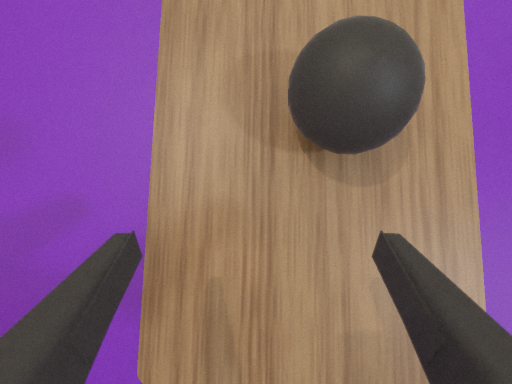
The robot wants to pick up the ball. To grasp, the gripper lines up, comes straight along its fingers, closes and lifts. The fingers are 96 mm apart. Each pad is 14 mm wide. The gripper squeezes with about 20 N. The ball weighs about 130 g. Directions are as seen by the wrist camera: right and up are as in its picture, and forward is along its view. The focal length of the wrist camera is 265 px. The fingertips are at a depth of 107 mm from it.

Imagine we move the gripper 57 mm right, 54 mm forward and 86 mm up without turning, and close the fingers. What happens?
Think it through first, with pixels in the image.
Open fingertips: (271, 84) and (429, 84)
Their height above the table: 32 mm
Way in: clear.
The fingers overlap it by 45 mm from their tips.
Width at the pads: 73 mm
Once gripped, the pads press on it head-on.
Weight: about 130 g
Center of mass: (350, 90)
The pads can hold that.
Answer: It's held firmly, and lifts cleanly.

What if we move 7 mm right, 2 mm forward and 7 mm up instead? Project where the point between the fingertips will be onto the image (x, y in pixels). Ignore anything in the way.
(274, 224)

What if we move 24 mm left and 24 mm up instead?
(198, 185)
